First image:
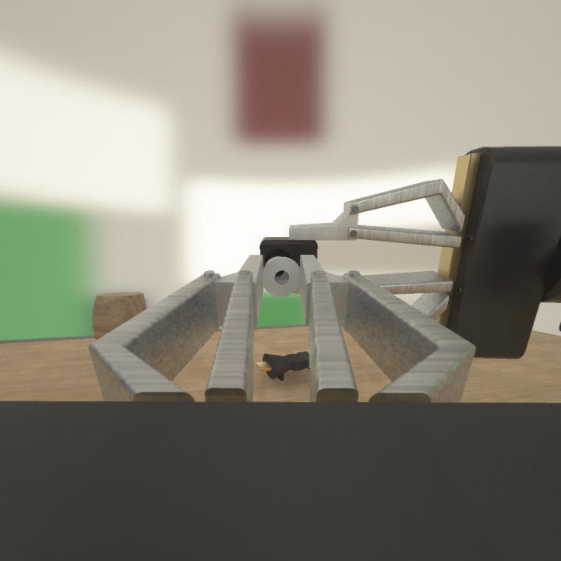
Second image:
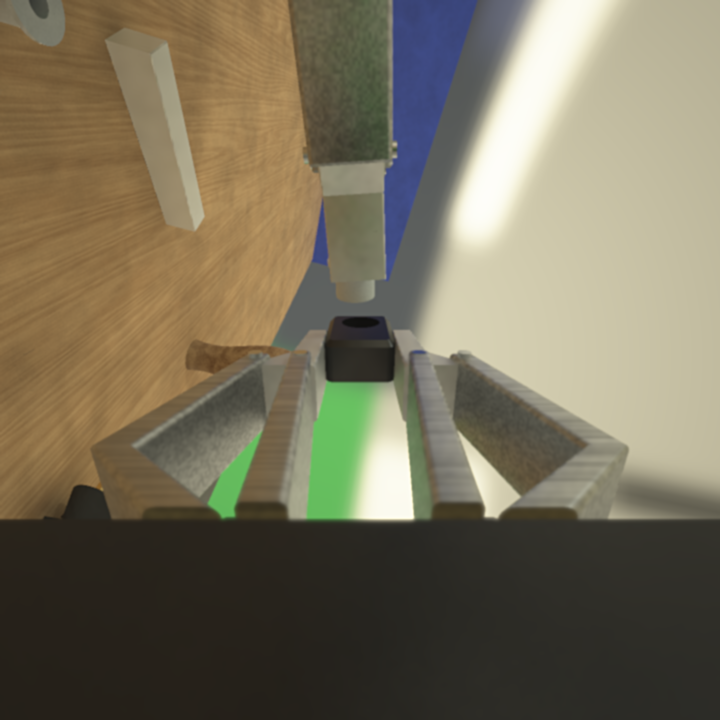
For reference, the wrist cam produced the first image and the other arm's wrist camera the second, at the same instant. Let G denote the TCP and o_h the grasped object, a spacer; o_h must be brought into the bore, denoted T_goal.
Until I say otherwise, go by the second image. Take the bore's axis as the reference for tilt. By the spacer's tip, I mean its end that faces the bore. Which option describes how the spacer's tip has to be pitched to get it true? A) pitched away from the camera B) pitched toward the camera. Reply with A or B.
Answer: B
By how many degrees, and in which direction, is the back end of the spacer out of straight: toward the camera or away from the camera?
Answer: 9°, toward the camera
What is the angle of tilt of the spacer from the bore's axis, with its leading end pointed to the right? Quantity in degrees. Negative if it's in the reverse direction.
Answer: 1
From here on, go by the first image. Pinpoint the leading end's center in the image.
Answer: (277, 270)
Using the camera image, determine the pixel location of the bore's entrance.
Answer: (278, 261)
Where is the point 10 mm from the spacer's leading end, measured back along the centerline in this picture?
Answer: (280, 274)
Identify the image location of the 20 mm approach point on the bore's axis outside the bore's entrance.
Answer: (277, 269)
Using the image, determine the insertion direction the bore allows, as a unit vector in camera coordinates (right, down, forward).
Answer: [0.00, -0.29, 0.96]
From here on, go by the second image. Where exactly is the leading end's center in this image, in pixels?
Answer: (355, 295)
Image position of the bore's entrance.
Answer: (360, 322)
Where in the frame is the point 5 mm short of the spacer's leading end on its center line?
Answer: (355, 284)
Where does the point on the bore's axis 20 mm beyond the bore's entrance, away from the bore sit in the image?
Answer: (360, 278)
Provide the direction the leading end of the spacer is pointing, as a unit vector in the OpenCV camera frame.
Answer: [0.01, 0.85, 0.53]
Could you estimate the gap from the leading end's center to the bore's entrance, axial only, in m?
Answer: 0.0125
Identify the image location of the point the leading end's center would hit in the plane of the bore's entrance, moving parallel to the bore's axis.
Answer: (355, 322)
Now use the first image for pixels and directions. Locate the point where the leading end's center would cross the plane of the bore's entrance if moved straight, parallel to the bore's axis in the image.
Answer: (278, 265)
